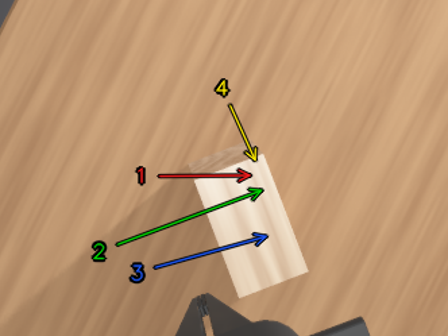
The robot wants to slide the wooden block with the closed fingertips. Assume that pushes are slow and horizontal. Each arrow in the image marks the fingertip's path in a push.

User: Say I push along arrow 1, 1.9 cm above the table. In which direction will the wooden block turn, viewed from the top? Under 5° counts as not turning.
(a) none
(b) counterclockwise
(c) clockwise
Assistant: c

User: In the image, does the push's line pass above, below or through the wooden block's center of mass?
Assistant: Above it

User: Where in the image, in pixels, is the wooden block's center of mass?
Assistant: [245, 214]

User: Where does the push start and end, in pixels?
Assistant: From [159, 176] to [249, 175]
